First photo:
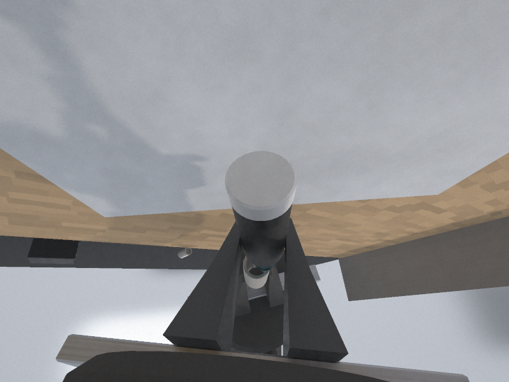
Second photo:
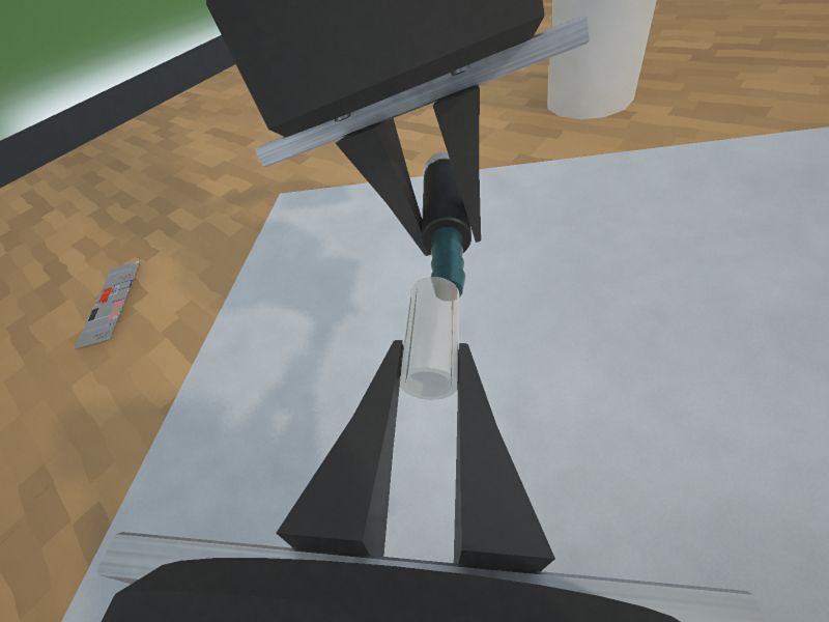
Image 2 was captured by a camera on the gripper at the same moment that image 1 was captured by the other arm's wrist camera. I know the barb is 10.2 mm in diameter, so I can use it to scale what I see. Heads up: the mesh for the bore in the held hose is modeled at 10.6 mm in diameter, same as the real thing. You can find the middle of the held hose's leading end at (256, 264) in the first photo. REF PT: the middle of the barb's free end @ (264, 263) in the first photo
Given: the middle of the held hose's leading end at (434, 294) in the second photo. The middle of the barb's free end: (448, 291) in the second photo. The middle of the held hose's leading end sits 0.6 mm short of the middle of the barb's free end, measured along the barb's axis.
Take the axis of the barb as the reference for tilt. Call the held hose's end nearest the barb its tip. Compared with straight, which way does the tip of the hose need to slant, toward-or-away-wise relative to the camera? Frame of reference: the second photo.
Away from the camera

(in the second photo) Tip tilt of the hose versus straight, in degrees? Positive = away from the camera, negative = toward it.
-1.9°

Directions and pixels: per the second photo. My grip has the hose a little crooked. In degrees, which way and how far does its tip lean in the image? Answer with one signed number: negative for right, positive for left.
-3.2°

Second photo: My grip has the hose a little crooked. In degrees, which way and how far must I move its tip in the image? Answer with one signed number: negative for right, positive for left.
3.2°

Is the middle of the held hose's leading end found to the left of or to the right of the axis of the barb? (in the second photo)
Left

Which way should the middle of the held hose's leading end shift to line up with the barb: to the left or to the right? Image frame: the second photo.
Right

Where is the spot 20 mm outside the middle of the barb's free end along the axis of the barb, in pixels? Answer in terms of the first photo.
(265, 272)

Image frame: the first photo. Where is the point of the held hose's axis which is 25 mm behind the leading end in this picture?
(255, 274)

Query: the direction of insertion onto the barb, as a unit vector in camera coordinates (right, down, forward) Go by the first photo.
[-0.05, -0.53, -0.85]

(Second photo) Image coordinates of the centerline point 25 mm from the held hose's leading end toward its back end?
(429, 368)

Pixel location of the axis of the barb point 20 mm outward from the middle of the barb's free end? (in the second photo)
(451, 346)

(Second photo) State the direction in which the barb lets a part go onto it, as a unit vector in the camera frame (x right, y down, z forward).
[0.03, -0.71, 0.70]

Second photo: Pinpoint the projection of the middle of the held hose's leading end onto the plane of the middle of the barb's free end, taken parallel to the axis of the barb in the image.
(434, 292)

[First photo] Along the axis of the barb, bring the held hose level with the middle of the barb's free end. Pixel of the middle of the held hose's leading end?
(256, 264)
